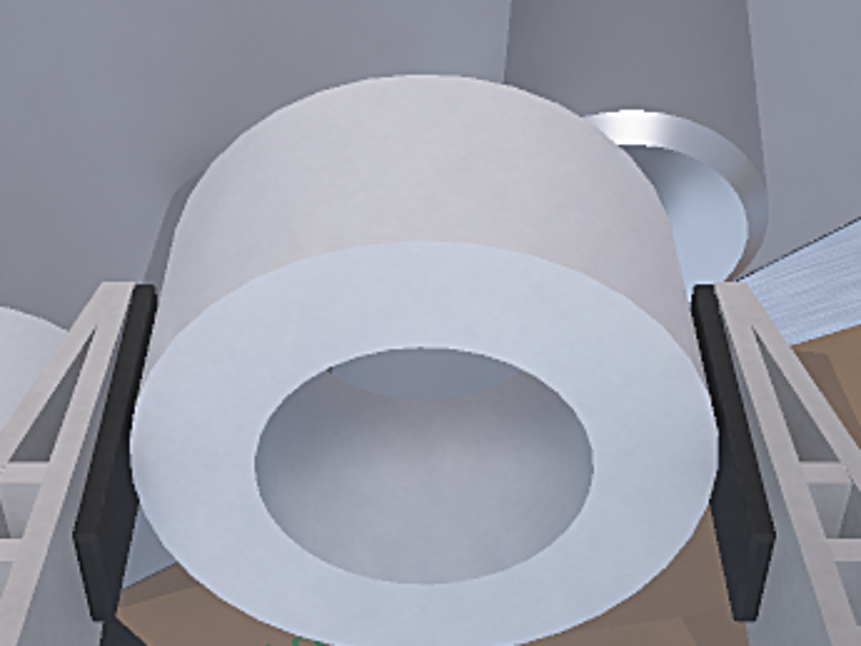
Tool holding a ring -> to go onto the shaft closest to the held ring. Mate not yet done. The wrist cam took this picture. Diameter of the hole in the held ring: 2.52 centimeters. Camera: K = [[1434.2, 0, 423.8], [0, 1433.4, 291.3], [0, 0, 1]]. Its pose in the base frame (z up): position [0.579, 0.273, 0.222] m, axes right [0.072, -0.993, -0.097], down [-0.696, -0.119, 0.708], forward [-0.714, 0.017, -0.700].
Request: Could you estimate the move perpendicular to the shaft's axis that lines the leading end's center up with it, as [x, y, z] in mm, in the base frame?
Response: [1.8, -17.3, 0.0]

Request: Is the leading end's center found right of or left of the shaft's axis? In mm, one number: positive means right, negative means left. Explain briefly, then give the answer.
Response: Leading end at (424, 293), shaft at (628, 235)
Gap along the axis ≈ 8.5 mm
Pushed straight on, it lands at (433, 226)
Its miss has a component of 195.0 px left
Scale that way ≈ 11.18 px/mm
Offset = 195.0 / 11.18 = 17.4 mm
Answer: -17.4

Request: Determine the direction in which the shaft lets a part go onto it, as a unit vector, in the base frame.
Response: [0.00, 0.00, -1.00]

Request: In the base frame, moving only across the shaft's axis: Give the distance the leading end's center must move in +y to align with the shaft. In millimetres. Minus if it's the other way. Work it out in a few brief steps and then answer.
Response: Move right ≈ 17.4 mm, along [0.08, -1.00, 0.00]
Move away from the camera ≈ -0.5 mm, along [-1.00, -0.08, 0.00]
y: 17.4 × -1.0 + -0.5 × -0.08 = -17.4 mm
Answer: -17.4

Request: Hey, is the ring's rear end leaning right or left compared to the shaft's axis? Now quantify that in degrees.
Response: Right, 6°

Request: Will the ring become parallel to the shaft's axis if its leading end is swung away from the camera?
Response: No
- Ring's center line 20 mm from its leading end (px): (424, 460)
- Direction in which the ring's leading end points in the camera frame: [0.00, -0.63, 0.78]
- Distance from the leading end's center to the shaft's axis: 17.4 mm
